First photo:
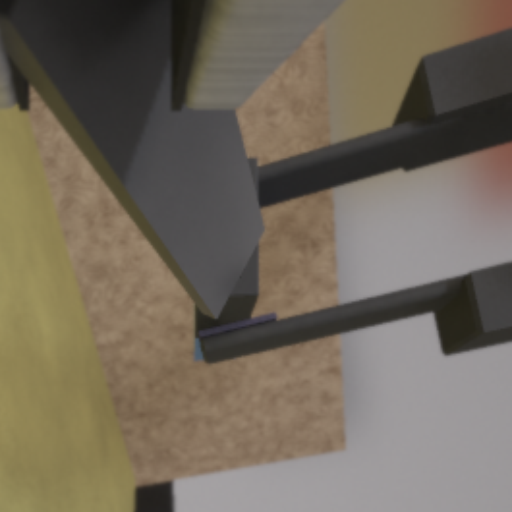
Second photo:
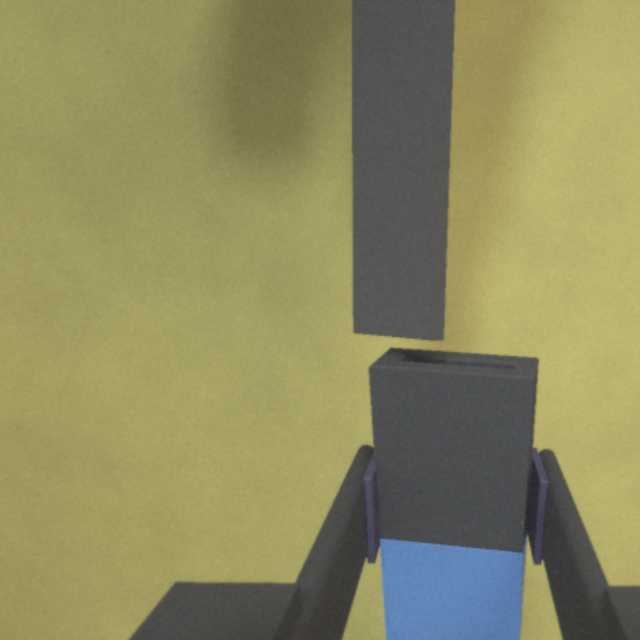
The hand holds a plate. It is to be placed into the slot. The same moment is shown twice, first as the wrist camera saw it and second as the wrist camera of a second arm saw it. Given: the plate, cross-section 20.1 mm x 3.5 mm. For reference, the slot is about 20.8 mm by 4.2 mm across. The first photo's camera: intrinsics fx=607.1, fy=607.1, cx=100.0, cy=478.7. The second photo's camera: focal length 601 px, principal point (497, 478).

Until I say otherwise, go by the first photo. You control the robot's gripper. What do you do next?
Tilt the plate's tail end 12° to the right and 2° further from the camera, pivoting on its tip. Twist it 30° anticlockwise, as seen from its tail end. Shift the plate 3 mm to the left and 11 mm further from the camera. Then slide it straight in.
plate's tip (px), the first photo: (233, 272)
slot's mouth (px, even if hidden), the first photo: (227, 227)
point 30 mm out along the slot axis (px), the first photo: (238, 152)
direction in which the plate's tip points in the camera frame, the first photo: [0.35, 0.00, 0.94]
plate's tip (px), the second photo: (396, 336)
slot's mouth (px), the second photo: (456, 360)
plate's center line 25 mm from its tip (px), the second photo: (398, 188)
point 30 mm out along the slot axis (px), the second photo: (457, 181)
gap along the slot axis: 4 mm
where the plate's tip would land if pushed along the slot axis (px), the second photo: (397, 358)
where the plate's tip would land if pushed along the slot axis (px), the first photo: (231, 278)
